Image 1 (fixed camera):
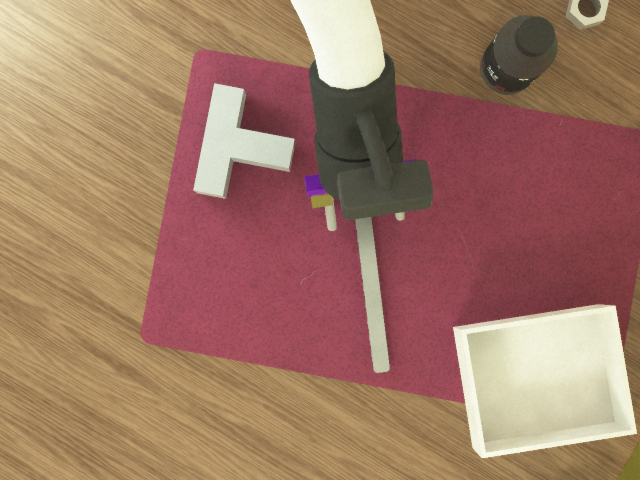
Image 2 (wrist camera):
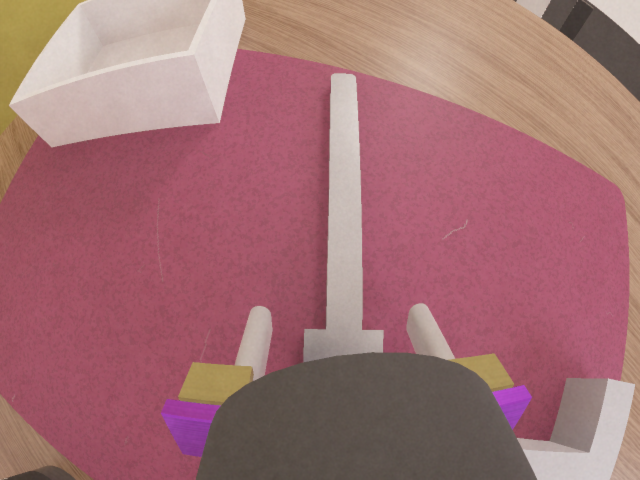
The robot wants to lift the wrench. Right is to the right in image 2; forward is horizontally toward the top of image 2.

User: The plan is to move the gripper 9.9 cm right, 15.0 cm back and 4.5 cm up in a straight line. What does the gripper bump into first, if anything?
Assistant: The T-shaped part
